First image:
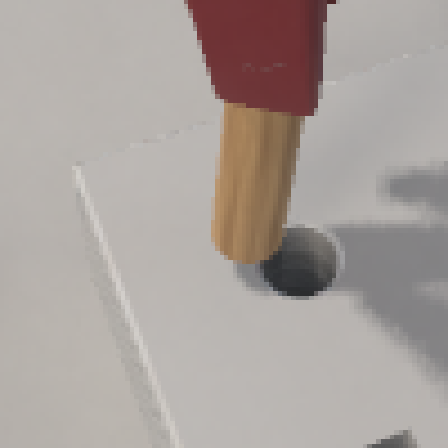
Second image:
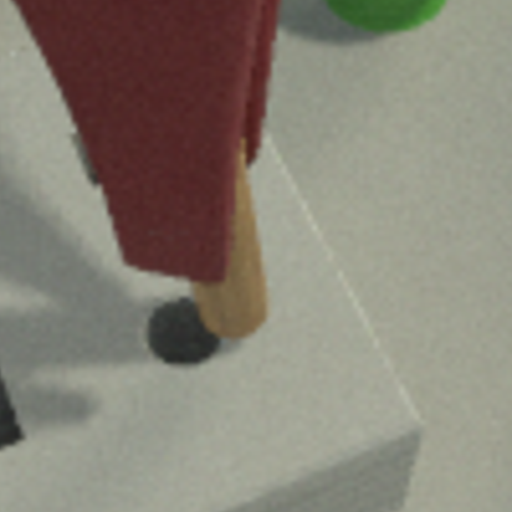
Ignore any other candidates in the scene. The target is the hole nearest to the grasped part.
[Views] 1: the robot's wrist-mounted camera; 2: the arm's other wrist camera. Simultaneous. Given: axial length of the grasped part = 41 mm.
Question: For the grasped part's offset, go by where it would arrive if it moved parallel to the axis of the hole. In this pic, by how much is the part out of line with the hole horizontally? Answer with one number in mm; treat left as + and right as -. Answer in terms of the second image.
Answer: -4.8 mm
